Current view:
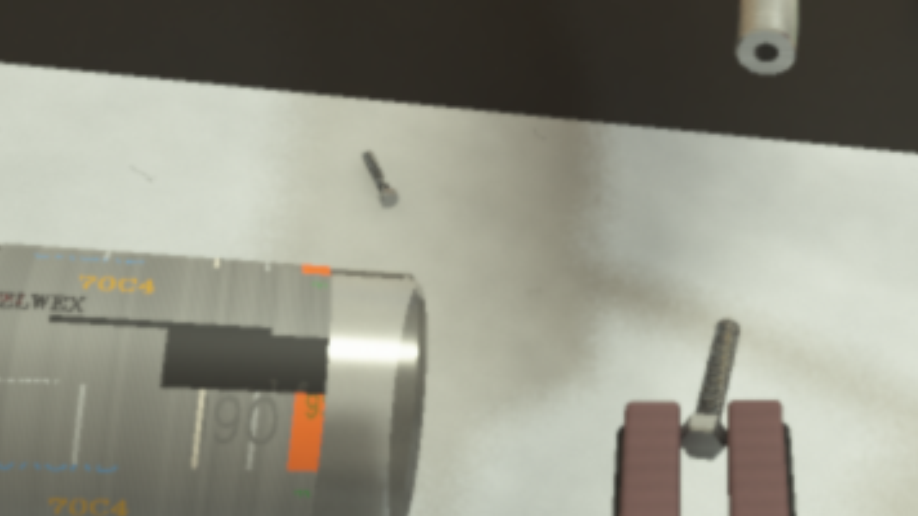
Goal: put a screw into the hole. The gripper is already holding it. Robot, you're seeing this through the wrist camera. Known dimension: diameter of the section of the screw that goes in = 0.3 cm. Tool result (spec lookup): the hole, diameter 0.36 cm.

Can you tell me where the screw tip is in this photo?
(728, 327)
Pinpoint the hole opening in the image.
(766, 52)
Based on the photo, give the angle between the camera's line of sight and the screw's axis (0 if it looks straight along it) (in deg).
41
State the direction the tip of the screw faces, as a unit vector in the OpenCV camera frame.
[0.13, -0.53, 0.84]
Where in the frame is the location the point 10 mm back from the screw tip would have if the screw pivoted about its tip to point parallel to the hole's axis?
(723, 397)
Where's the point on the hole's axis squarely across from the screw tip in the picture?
(750, 331)
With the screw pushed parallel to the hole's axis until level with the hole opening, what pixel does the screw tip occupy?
(748, 48)
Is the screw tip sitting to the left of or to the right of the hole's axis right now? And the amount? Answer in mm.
3 mm left
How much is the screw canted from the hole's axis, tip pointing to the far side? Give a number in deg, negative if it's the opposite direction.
+10
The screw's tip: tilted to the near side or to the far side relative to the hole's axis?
Far side
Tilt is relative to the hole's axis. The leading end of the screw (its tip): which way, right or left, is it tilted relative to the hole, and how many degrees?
Right, 6°
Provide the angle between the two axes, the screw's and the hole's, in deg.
12
